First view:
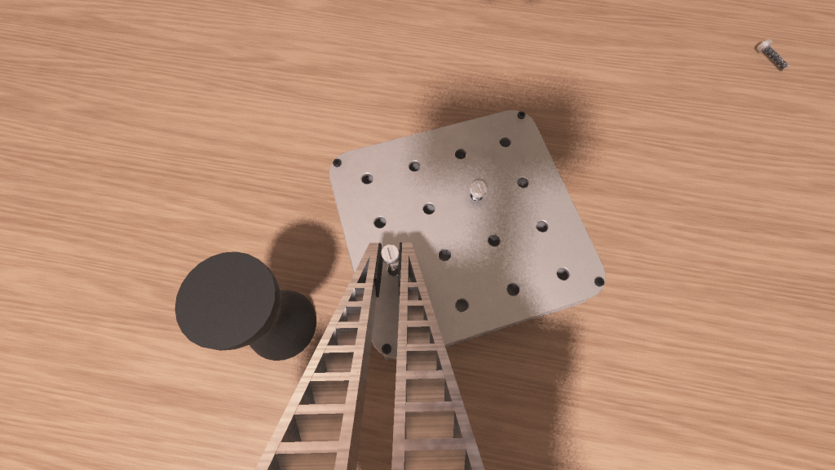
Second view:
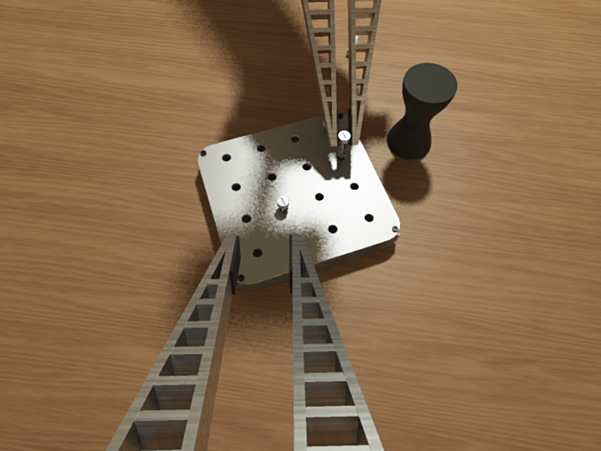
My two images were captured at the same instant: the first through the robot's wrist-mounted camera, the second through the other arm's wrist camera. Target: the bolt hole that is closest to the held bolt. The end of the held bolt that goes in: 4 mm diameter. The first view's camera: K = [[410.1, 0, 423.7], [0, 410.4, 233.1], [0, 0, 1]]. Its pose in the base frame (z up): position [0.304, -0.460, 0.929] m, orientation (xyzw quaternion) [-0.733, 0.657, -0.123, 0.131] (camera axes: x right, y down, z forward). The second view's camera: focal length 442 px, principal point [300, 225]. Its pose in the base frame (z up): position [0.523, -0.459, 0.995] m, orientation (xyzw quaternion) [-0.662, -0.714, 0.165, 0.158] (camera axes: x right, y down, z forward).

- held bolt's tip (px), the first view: [393, 266]
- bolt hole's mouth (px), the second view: [340, 157]
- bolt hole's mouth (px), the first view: [393, 269]
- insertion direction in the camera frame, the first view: [-0.01, 0.35, 0.94]
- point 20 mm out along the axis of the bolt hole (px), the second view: [343, 138]
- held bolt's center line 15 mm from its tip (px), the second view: [343, 140]
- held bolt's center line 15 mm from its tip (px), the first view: [390, 256]
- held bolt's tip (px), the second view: [341, 155]
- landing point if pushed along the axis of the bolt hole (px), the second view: [340, 157]
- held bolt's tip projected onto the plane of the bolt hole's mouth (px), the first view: [393, 268]
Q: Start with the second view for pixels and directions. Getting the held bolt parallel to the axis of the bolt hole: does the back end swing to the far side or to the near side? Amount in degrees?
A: 1 deg to the near side
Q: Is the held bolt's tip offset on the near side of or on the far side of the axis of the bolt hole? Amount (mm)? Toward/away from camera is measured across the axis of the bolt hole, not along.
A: 0.6 mm to the near side
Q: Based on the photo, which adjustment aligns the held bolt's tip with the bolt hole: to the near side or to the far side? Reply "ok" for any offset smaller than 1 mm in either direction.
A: ok
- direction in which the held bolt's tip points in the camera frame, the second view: [-0.01, 0.46, 0.89]
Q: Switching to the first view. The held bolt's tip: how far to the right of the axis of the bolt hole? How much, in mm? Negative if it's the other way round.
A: 0.1
